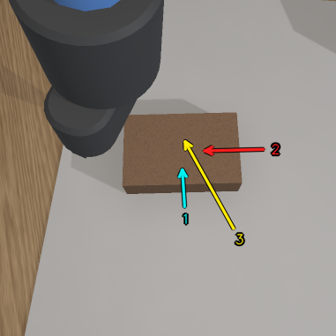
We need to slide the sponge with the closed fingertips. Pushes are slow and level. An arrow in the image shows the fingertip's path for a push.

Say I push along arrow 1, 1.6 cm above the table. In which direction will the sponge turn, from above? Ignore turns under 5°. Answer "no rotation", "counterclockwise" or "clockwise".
no rotation
